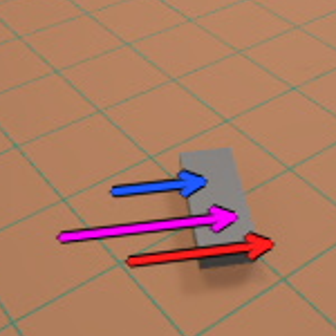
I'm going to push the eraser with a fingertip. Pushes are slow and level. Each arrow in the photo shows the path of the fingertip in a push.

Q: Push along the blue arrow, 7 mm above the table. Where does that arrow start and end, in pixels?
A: From [114, 191] to [201, 181]

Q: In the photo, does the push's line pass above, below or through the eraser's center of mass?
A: Above it

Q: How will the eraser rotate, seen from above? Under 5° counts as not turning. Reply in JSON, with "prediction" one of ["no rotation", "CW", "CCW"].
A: {"prediction": "CW"}
